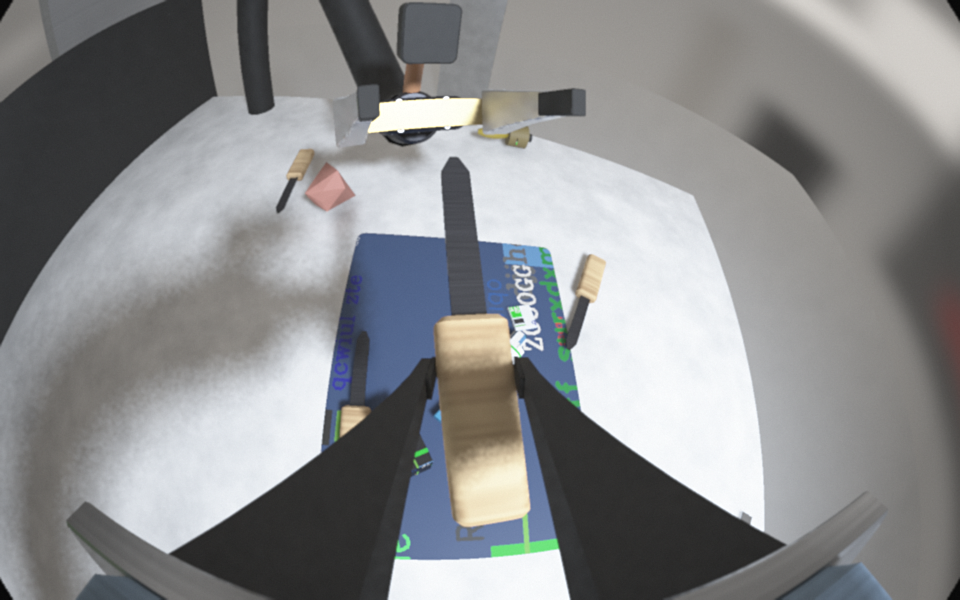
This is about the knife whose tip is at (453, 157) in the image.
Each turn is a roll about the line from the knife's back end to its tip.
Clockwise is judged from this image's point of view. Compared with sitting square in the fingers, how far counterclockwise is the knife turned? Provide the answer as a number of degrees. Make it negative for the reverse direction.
-10

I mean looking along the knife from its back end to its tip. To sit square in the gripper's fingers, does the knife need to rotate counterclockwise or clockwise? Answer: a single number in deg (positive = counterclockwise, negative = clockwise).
10

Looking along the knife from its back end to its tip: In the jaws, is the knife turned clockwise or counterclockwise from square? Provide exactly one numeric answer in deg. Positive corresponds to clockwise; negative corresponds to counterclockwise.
10

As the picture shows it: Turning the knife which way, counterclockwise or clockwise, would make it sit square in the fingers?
Counterclockwise
